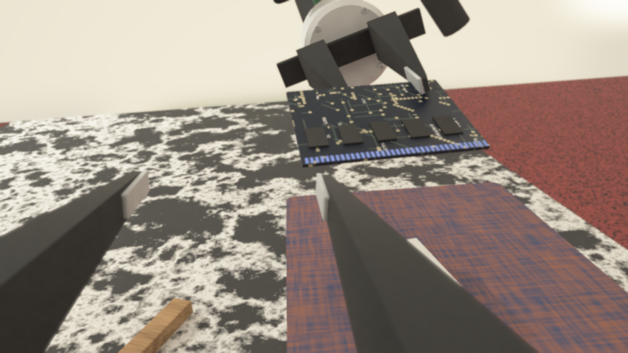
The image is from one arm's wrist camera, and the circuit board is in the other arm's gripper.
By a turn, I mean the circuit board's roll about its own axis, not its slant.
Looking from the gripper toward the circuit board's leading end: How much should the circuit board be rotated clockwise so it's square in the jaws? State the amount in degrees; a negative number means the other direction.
18
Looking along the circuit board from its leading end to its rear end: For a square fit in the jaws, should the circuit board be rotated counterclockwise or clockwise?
Counterclockwise
